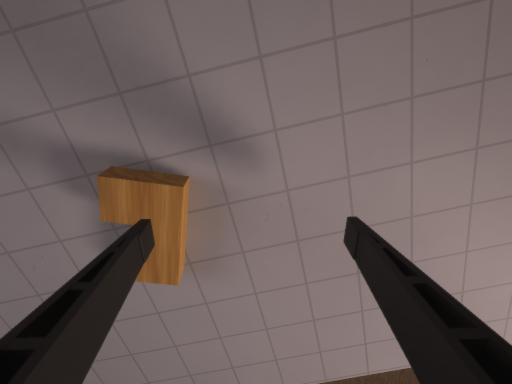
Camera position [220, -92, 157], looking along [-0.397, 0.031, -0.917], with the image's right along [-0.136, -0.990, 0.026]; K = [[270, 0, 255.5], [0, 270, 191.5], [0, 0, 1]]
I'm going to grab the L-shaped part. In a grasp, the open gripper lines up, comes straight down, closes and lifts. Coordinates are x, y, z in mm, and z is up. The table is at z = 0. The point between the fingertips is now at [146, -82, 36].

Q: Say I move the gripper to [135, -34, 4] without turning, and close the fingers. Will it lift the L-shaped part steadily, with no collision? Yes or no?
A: Yes

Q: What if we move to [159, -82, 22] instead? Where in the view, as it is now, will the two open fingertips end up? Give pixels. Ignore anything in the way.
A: [154, 197] and [336, 195]

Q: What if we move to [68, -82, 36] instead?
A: [188, 336] and [345, 333]

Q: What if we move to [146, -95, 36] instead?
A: [176, 228] and [368, 226]
